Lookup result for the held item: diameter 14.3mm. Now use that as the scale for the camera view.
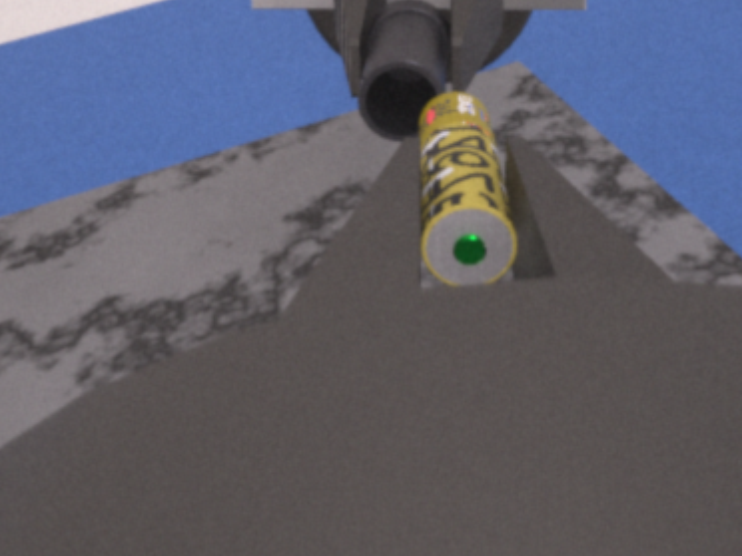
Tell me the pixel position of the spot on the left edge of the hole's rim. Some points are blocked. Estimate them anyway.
[365, 100]
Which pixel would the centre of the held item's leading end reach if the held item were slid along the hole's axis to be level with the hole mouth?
[454, 105]
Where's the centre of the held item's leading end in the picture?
[454, 124]
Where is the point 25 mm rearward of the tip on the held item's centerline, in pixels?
[461, 176]
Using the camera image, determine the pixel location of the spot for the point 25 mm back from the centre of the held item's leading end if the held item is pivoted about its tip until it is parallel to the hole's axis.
[455, 180]
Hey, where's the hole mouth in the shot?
[401, 102]
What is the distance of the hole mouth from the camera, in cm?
18.0 cm
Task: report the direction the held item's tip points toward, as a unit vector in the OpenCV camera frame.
[-0.01, -0.40, 0.92]
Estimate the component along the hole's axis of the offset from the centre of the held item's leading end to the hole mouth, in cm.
1.07
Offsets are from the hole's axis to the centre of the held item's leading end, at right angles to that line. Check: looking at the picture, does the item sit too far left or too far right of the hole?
Too far right
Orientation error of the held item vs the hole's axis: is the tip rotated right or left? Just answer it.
Left
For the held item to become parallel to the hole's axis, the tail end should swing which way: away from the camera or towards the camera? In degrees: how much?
2° away
